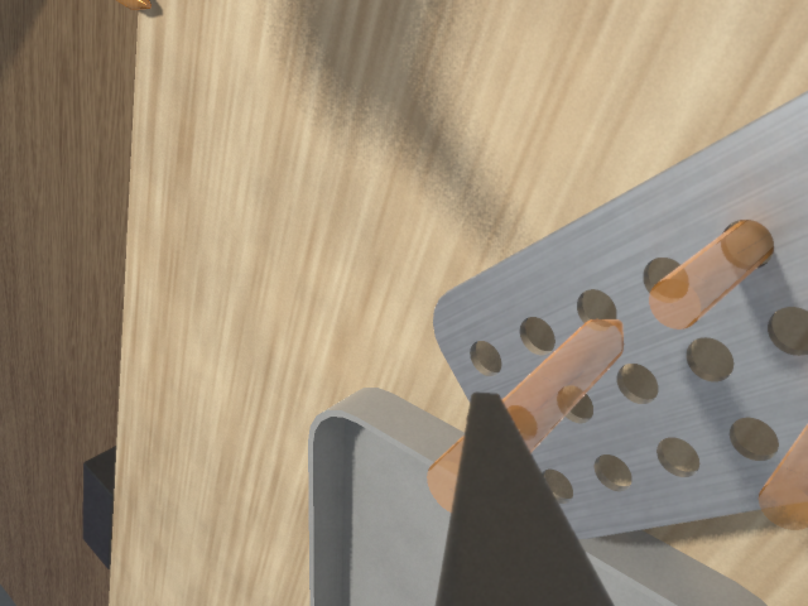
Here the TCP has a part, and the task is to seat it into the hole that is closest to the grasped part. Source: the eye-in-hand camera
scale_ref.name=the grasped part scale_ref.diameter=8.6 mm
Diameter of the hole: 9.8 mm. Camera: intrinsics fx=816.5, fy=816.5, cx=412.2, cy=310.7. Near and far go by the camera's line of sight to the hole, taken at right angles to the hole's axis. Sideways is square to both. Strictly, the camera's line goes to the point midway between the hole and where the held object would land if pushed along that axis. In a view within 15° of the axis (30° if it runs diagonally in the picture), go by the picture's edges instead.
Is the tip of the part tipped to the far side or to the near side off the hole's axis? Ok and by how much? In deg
far side, 4°

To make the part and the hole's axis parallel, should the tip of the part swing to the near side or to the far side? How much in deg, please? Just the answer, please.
near side, 4°

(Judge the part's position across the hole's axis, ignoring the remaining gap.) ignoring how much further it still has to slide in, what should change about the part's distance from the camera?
make it closer

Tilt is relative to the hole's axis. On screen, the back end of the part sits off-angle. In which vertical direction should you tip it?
Up

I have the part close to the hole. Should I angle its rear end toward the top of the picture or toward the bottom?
Top

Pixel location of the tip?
[617, 324]

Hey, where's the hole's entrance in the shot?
[665, 280]

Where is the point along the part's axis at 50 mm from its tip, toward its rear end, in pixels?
[483, 459]

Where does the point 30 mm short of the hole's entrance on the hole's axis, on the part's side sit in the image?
[592, 335]

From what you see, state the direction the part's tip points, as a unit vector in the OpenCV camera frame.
[0.57, -0.37, 0.74]

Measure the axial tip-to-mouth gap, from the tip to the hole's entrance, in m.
0.020 m

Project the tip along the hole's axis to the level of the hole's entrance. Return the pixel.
[664, 288]

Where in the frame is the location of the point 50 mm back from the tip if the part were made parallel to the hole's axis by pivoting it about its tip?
[455, 449]
